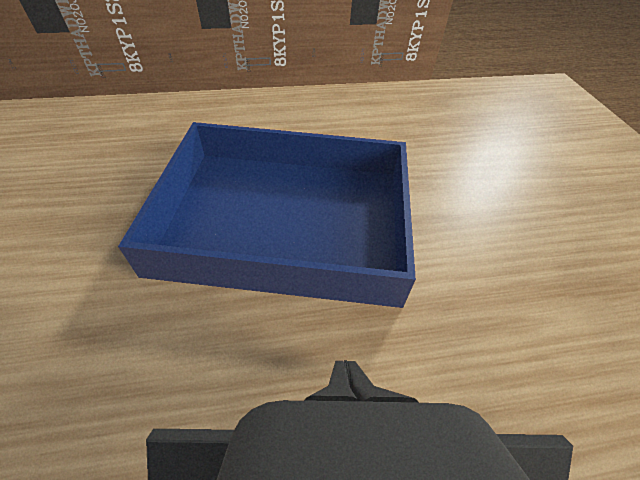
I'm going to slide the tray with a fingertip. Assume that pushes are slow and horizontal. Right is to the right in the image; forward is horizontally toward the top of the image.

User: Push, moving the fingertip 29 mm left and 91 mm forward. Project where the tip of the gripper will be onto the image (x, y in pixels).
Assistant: (292, 225)

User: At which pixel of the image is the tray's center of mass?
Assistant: (285, 209)

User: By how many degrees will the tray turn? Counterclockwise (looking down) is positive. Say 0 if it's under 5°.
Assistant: 0

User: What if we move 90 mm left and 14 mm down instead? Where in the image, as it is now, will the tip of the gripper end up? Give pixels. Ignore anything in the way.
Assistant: (161, 379)

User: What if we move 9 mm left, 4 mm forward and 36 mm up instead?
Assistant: (329, 330)
